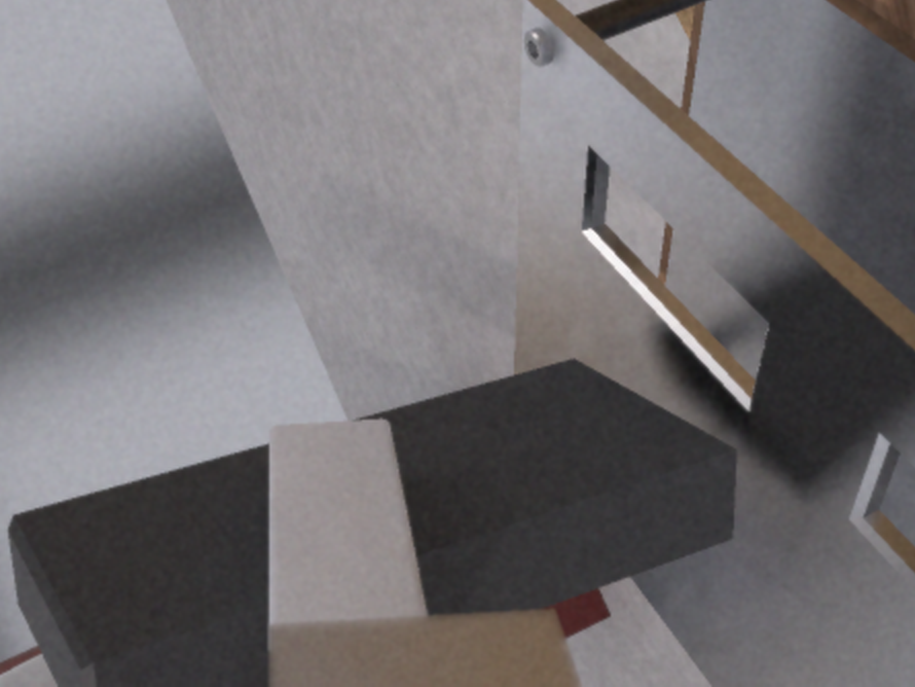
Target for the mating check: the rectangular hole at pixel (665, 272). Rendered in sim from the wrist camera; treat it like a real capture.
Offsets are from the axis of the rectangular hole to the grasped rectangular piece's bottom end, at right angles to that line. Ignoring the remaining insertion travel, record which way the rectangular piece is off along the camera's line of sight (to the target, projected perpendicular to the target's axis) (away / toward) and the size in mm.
Away, 16.3 mm
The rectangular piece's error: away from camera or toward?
Away from the camera.
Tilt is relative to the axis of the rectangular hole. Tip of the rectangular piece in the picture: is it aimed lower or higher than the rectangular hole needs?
lower
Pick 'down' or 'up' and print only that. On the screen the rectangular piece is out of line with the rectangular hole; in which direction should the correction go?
up
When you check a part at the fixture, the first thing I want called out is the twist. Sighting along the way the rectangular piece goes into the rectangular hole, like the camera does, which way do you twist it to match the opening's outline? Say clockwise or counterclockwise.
clockwise
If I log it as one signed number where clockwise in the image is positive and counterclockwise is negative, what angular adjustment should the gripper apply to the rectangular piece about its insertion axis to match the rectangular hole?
23.0°
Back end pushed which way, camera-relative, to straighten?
Away from the camera.
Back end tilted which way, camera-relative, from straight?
Toward the camera.
